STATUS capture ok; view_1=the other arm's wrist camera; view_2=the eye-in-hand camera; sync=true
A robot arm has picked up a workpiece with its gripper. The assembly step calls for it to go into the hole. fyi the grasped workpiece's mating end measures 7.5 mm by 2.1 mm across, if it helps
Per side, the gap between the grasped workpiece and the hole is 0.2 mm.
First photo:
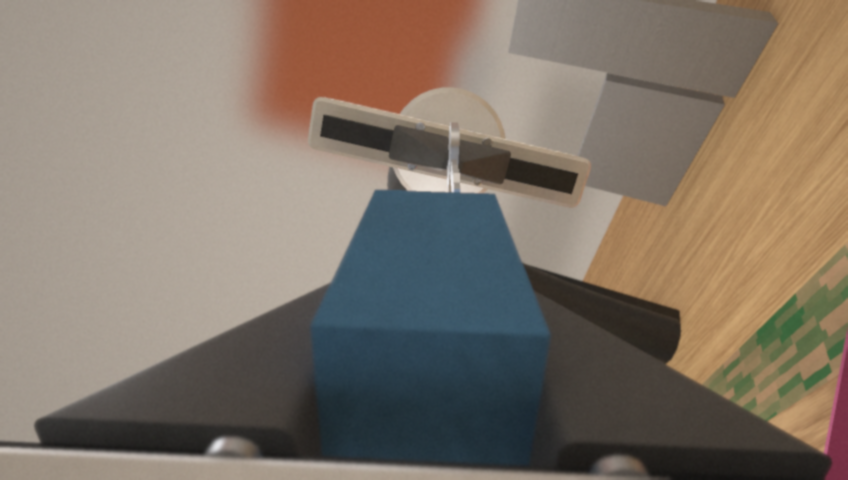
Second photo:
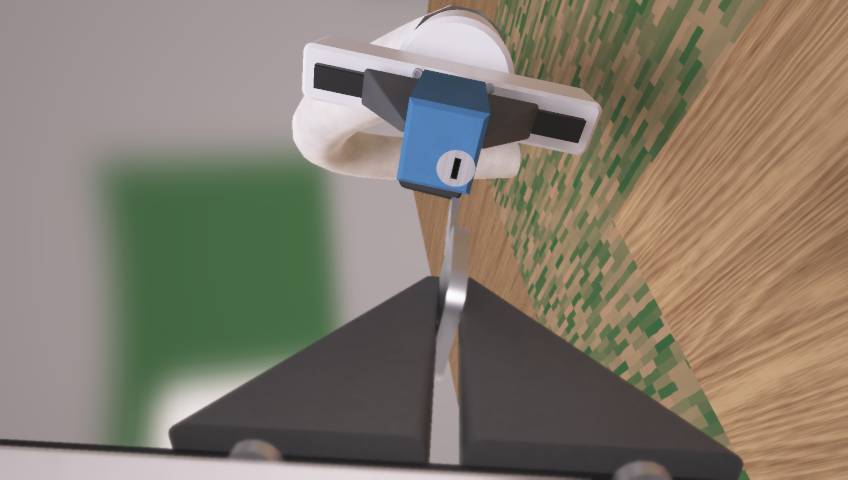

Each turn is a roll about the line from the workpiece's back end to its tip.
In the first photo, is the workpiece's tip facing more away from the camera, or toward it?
toward

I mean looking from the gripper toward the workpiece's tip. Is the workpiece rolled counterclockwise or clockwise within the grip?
clockwise

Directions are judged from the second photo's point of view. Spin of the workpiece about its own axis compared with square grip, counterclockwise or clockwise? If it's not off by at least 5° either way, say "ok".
clockwise
